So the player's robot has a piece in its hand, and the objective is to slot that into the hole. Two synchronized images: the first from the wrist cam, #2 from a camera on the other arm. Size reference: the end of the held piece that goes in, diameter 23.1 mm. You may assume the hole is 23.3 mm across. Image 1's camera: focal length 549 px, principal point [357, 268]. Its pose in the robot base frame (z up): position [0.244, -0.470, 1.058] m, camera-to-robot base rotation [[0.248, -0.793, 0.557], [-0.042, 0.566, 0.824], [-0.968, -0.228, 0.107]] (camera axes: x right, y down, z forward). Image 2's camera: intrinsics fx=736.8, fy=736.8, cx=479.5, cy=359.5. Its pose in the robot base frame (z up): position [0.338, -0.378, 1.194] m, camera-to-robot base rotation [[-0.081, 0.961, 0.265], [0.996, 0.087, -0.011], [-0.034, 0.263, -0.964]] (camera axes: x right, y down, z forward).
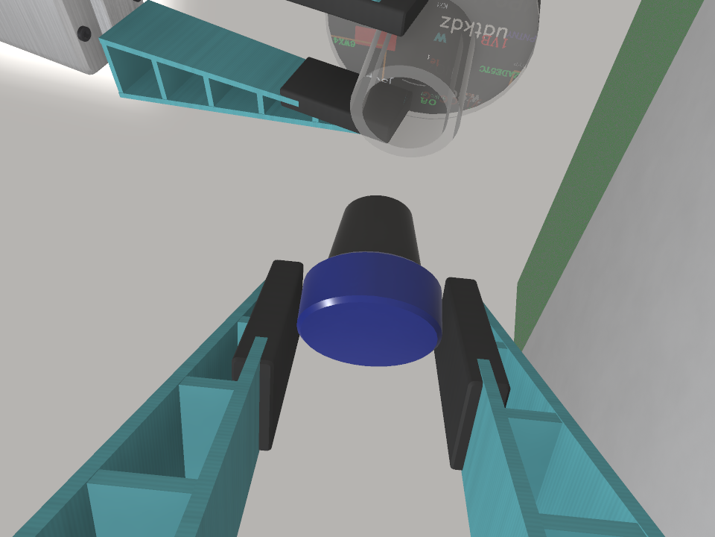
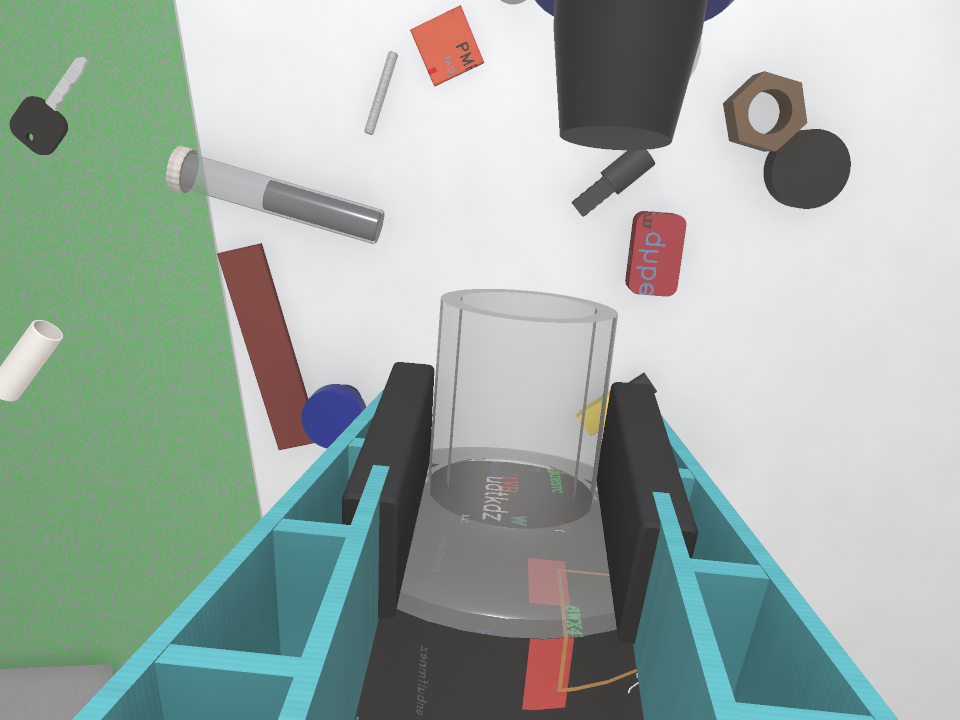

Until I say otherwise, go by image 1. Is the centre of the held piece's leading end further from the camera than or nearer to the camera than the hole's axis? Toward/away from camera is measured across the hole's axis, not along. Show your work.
Image 1: leading end at [377, 218], hole at [404, 114]
Image 2: leading end at [615, 138], hole at [528, 304]
Let g be the gap along the axis, d the offset away from image 1's camera, and s the offset to the right in image 1
s ≈ 0.7 mm
In image 1 it looks 26.3 mm out along the axis: 0.64 g + 0.77 d = 26.3
In image 2 it looks 27.5 mm out along the axis: 0.99 g - 0.01 d + 0.17 s = 27.5
Solving: g = 27.8 mm, d = 11.1 mm
Answer: further
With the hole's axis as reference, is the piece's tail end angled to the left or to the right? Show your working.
Leading end at [377, 218]
30 mm back along its center line: [369, 321]
If it were straight, that would be at [350, 317]
The difference has a component of 19.8 px to the right
At about 4.43 px/mm, that's 19.8 / 4.43 = 4.5 mm
Its tail end leans asin(4.5 / 30) = 9° that way, so its leading end points to the left
Answer: right
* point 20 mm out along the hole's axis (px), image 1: [389, 166]
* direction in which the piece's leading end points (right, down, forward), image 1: [0.08, -0.82, 0.56]
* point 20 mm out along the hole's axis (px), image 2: [540, 183]
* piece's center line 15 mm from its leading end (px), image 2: [625, 41]
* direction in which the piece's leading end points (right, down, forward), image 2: [-0.09, 0.99, 0.10]
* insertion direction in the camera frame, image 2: [-0.08, 0.97, 0.25]
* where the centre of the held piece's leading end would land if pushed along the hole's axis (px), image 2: [594, 310]
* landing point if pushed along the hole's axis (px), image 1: [398, 145]
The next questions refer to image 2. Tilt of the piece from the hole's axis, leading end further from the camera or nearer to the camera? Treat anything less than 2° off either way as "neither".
nearer
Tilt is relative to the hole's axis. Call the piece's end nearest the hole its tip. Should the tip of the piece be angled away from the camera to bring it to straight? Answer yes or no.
yes
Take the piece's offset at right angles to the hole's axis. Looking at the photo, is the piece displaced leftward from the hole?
No
